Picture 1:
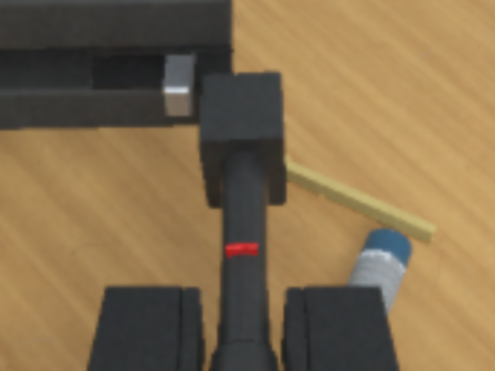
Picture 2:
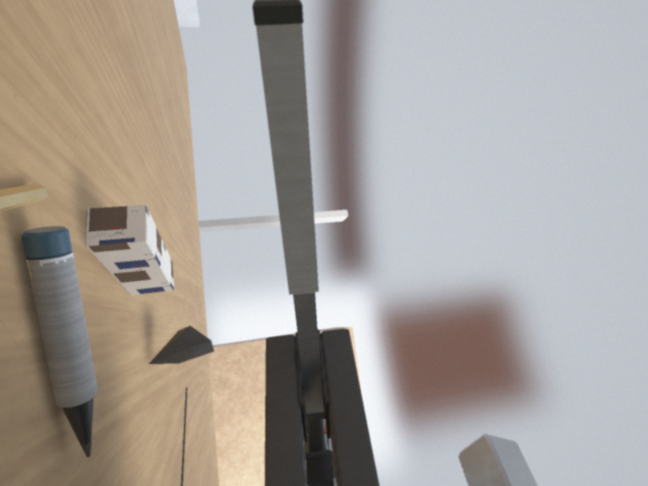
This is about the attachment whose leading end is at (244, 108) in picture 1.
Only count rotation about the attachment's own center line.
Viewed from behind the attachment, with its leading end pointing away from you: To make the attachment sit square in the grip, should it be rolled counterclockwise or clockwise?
Clockwise
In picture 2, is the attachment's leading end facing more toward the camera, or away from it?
Toward
